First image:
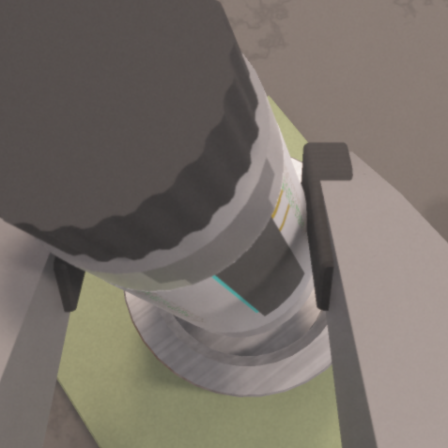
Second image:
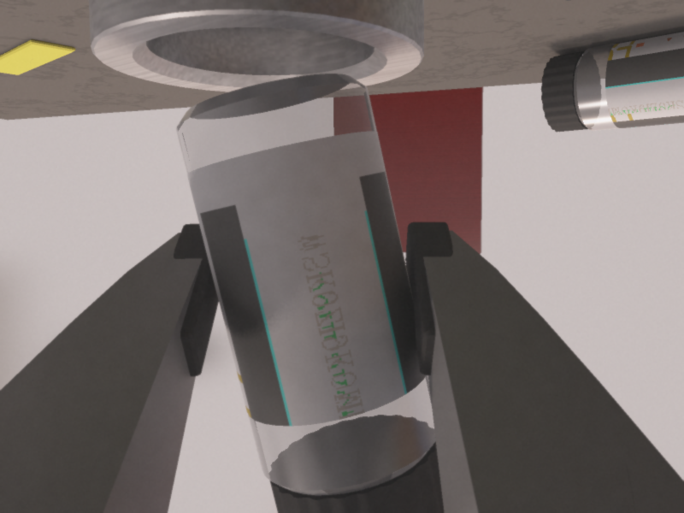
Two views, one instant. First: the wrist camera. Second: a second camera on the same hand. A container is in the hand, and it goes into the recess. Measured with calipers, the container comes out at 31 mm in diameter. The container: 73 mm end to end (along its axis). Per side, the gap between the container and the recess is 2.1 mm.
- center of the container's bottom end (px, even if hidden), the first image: (242, 256)
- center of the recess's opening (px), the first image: (246, 265)
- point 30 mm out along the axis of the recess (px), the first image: (248, 228)
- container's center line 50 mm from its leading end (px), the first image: (158, 164)
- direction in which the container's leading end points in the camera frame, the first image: [0.22, 0.34, 0.91]
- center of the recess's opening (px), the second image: (263, 64)
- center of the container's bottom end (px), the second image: (270, 98)
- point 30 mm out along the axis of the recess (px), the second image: (266, 252)
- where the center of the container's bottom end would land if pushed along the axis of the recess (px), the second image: (269, 65)
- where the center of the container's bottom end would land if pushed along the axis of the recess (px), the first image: (242, 261)

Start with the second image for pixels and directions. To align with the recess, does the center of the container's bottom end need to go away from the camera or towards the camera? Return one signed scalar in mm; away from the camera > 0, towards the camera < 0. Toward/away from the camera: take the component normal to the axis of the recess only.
-0.5

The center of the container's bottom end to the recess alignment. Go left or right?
left

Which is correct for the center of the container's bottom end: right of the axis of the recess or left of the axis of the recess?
right

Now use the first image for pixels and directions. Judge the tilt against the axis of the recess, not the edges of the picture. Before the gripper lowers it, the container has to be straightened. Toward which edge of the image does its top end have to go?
Right

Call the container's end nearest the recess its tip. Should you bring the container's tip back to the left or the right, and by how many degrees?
The left, 12°
